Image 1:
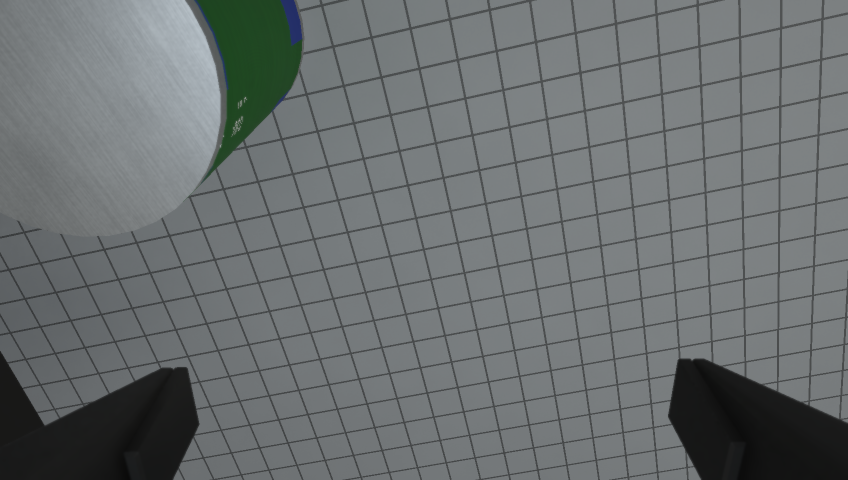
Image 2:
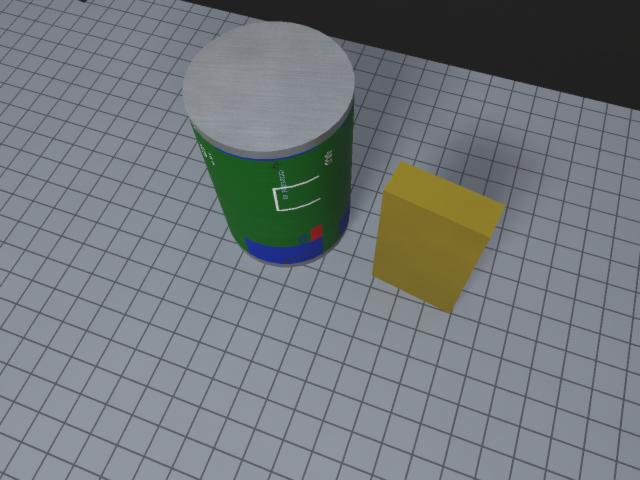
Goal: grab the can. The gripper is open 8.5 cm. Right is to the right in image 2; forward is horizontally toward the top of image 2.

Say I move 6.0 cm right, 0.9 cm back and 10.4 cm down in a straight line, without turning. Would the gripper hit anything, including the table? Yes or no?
Yes
